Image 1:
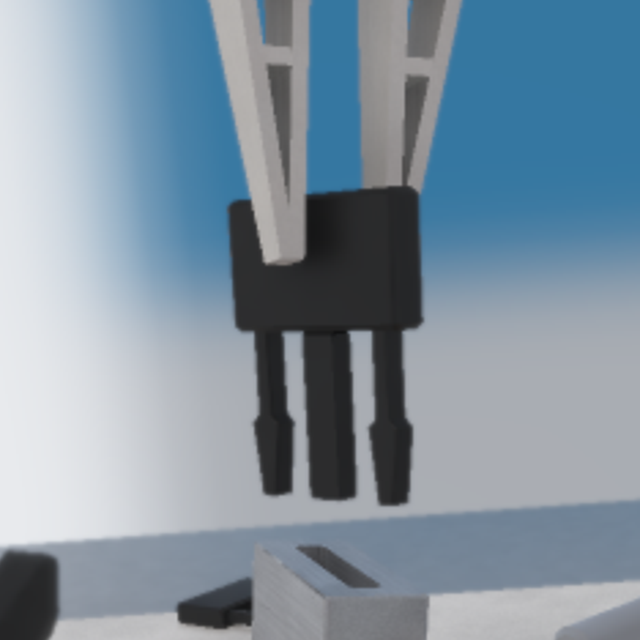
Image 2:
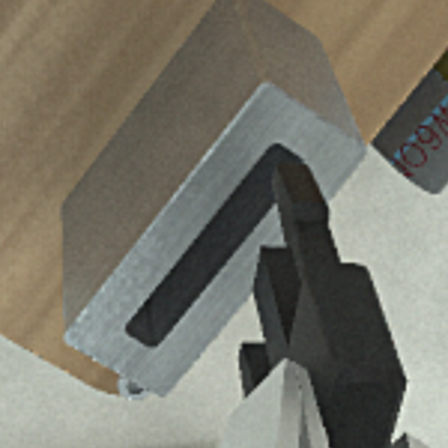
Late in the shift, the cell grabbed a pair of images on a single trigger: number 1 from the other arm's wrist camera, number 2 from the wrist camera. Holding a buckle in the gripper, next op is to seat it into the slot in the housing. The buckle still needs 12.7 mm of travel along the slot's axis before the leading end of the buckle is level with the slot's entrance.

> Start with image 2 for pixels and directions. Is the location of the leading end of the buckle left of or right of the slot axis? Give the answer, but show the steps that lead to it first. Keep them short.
Leading end at (272, 266), slot at (212, 248)
Gap along the axis ≈ 12.7 mm
Pushed straight in, it lands at (261, 221)
Its miss has a component of 53.2 px right
Scale that way ≈ 7.47 px/mm
Offset = 53.2 / 7.47 = 7.1 mm
=> Right
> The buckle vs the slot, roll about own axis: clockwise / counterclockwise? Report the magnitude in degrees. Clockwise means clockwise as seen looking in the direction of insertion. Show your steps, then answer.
Across its leading end, its midline runs from (255, 265) to (289, 267)
Matched to the slot, that would run from (259, 258) to (286, 274)
So it's rolled about 29° counterclockwise
=> Counterclockwise, 29°
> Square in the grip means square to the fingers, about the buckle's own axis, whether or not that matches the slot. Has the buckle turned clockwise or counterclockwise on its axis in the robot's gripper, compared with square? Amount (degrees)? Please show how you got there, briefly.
Across its leading end, its midline runs from (255, 265) to (289, 267)
Square in the fingers, that would run from (259, 258) to (286, 274)
So it's rolled about 29° counterclockwise
=> Counterclockwise, 29°
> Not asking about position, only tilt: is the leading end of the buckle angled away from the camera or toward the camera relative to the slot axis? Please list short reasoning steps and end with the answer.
Leading end at (272, 266)
10 mm back along its center line: (284, 311)
If it were straight, that would be at (282, 305)
The difference has a component of 6.3 px away from the camera
At about 7.12 px/mm, that's 6.3 / 7.12 = 0.9 mm
Its back end leans asin(0.9 / 10) = 5° that way, so its leading end points toward the camera
=> Toward
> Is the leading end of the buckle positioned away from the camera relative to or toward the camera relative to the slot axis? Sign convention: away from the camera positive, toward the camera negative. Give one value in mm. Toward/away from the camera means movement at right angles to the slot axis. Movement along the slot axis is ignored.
-2.4
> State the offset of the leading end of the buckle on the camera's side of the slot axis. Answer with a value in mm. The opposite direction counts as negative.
2.4
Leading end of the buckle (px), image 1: (333, 498)
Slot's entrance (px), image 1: (336, 565)
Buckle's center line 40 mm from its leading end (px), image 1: (321, 246)
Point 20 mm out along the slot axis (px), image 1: (340, 448)
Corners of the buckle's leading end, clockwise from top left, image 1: (262, 495), (280, 491), (410, 503), (392, 506)
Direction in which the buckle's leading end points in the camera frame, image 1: [0.04, 0.96, 0.27]
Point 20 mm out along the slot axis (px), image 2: (226, 323)
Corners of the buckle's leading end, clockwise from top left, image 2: (275, 161), (310, 164), (269, 363), (237, 361)
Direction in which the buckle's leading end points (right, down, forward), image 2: [-0.03, -0.60, 0.80]
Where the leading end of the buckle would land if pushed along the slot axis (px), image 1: (331, 574)
